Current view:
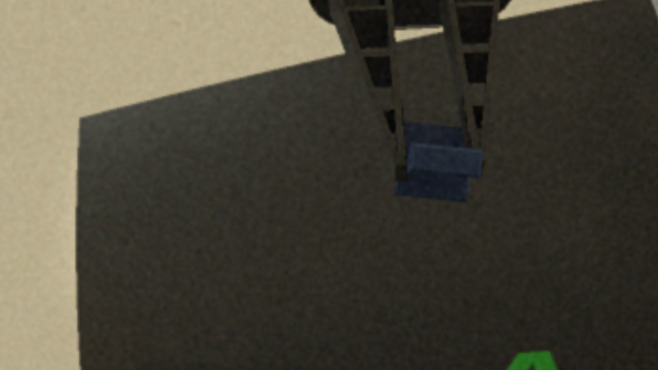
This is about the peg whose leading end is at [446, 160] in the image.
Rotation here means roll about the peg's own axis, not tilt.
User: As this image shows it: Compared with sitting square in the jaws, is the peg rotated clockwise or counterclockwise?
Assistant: clockwise
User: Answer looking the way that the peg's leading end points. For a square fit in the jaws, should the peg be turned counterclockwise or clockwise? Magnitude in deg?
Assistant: 9 degrees clockwise
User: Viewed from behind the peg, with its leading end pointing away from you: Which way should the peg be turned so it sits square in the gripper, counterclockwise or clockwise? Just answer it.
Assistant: clockwise
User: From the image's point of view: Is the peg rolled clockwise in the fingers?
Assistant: yes
